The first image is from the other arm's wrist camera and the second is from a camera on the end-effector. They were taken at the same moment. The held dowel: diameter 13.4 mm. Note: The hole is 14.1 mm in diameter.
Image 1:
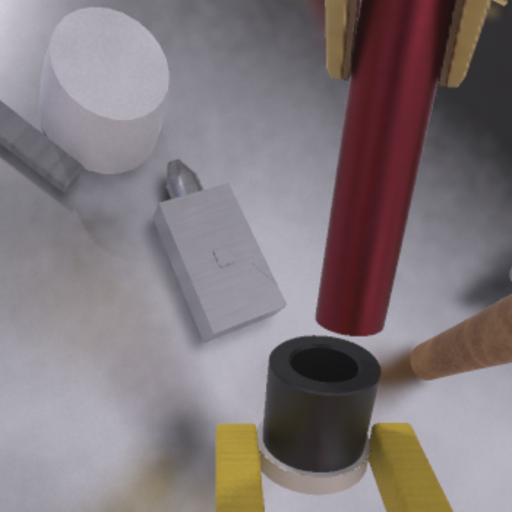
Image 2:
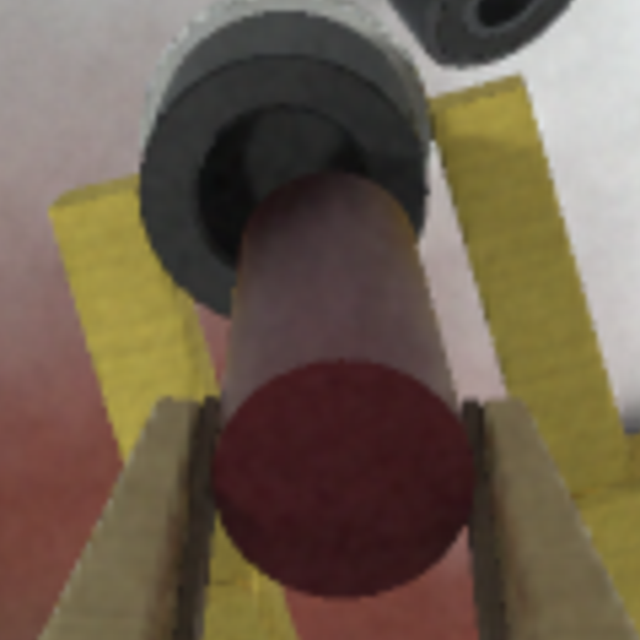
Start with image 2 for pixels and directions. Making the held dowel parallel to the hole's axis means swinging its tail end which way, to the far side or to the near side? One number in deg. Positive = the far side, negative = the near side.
+4
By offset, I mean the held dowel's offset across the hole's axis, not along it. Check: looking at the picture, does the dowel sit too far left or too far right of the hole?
Too far right
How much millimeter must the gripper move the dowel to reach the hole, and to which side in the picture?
3.6 mm to the left
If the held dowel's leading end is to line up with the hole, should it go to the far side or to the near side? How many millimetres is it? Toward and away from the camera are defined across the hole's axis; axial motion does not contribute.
1.9 mm to the near side
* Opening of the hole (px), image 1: [324, 362]
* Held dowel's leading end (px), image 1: [349, 321]
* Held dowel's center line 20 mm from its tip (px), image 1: [368, 215]
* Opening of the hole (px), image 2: [283, 195]
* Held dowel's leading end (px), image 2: [329, 257]
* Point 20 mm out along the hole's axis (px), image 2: [279, 267]
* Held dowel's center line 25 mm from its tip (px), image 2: [334, 345]
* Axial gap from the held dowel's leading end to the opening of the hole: 11.1 mm
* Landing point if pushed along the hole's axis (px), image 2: [327, 217]
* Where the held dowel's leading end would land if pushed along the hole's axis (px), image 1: [340, 369]
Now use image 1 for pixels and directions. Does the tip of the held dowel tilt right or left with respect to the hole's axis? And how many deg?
0°
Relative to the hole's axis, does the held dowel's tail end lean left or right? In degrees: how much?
0°
